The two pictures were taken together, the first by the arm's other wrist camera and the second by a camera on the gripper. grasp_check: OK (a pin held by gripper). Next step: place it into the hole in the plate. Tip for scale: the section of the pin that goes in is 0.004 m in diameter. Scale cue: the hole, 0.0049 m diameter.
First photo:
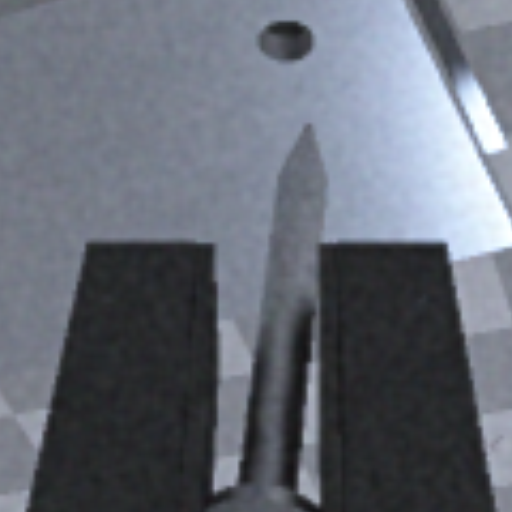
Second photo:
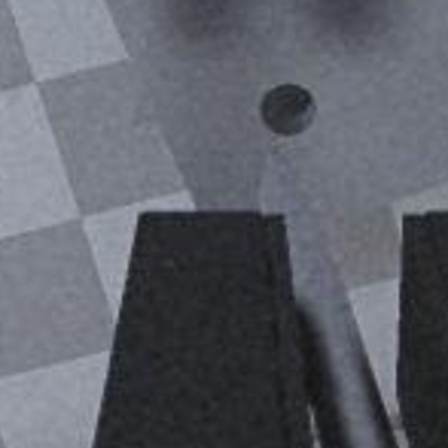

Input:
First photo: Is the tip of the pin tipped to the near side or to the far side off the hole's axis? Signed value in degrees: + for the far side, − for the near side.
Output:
1

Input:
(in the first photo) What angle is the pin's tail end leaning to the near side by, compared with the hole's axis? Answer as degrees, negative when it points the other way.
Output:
1

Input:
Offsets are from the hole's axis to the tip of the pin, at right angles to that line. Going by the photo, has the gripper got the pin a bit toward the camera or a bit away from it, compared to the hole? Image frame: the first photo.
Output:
A bit away from the camera, 0.9 mm.

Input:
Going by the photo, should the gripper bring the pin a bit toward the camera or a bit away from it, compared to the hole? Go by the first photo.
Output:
A bit toward the camera, 0.9 mm.

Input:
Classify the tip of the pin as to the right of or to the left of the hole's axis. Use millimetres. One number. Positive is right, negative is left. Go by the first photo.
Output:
2.0
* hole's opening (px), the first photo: (286, 41)
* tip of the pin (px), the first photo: (309, 125)
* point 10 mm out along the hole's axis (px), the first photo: (285, 125)
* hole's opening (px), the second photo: (288, 109)
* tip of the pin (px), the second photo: (273, 153)
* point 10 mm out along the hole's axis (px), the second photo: (298, 169)
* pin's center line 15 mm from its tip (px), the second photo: (307, 271)
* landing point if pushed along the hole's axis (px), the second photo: (266, 100)
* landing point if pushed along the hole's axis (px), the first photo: (308, 49)

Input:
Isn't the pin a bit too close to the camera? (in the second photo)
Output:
Yes

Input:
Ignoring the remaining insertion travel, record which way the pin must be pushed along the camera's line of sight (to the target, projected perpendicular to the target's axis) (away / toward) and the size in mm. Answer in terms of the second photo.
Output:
Away, 1.2 mm
